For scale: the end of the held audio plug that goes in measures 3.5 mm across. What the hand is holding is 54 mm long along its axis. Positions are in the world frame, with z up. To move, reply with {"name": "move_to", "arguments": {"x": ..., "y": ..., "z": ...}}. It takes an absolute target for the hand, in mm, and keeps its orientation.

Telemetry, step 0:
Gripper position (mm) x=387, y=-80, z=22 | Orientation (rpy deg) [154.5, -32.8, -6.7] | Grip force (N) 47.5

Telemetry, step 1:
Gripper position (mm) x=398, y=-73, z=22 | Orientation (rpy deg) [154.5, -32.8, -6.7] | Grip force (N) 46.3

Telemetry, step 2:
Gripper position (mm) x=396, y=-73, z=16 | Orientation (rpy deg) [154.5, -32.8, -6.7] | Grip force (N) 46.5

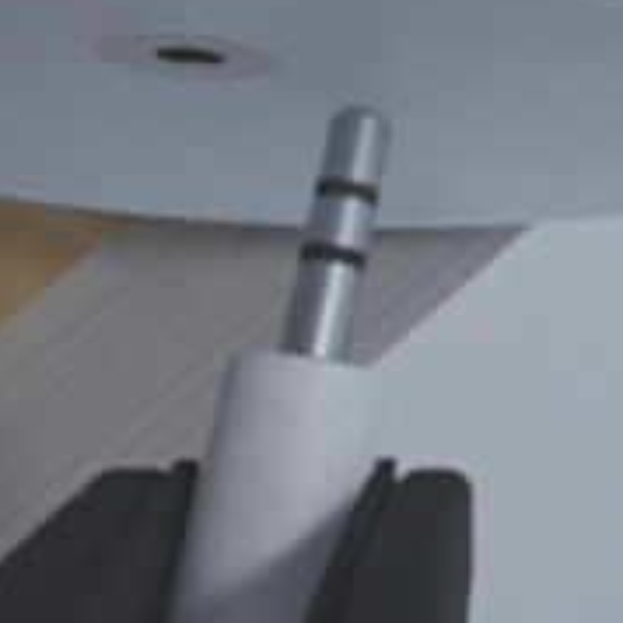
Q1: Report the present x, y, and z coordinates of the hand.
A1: x=396, y=-73, z=16
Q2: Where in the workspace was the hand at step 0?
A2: x=387, y=-80, z=22
